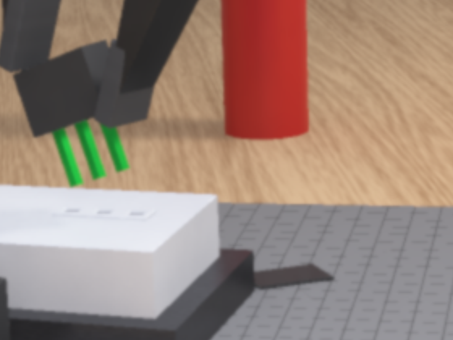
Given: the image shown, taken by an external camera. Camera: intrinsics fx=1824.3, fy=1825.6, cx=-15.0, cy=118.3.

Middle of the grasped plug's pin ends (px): (99, 178)
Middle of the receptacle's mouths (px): (103, 211)
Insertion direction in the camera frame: [0.06, 0.98, 0.20]
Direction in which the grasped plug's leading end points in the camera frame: [0.32, 0.95, -0.04]
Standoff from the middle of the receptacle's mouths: 11.7 mm
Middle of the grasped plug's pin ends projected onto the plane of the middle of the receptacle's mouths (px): (101, 210)

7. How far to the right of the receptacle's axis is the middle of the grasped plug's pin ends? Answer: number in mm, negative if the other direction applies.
-0.8

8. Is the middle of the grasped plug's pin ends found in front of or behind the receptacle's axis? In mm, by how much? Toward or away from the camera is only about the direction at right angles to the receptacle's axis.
Hard to tell from this view: probably between 3.0 mm in front and 7.0 mm behind. I'd look again from closer, or from another side.

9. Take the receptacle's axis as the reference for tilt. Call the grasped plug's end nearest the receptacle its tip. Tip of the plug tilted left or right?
Right

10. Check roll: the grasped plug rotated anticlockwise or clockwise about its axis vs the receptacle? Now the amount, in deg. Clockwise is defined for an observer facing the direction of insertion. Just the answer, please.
22.0° clockwise

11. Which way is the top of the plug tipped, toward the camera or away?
away

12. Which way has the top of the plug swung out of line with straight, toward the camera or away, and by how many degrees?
Away from the camera, 13.0°
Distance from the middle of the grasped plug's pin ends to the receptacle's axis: 1.4 mm
